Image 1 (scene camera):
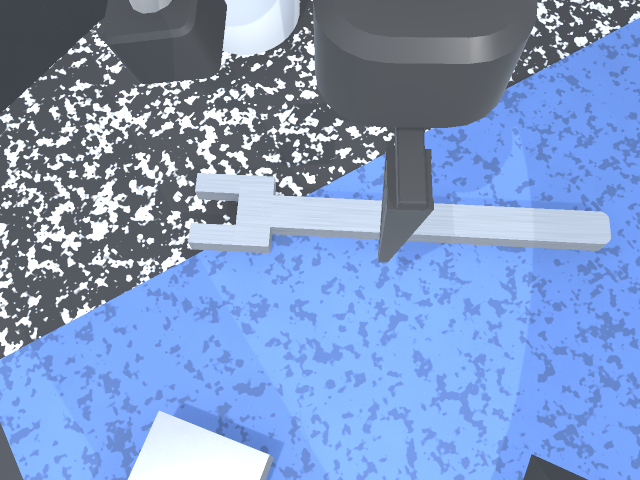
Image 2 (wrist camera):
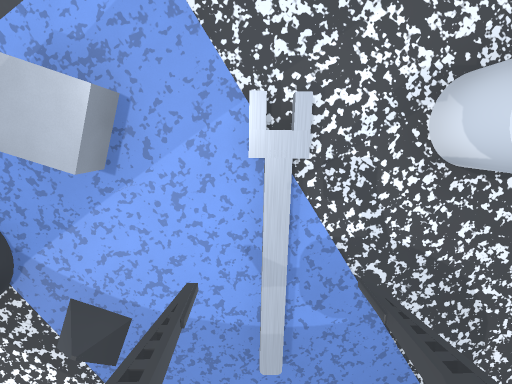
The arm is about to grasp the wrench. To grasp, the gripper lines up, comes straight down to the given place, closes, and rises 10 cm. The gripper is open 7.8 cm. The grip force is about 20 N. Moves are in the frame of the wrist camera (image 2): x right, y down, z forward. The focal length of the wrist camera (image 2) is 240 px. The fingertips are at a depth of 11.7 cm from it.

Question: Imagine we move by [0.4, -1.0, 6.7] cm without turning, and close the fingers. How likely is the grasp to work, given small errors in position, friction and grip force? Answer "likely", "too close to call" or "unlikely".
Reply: too close to call

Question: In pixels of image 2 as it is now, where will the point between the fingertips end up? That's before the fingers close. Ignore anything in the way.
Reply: [275, 237]

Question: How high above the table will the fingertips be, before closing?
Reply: 1.0 cm

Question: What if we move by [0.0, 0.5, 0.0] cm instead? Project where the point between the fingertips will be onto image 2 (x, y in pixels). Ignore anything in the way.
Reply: [278, 295]

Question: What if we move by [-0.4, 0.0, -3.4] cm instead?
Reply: [276, 322]
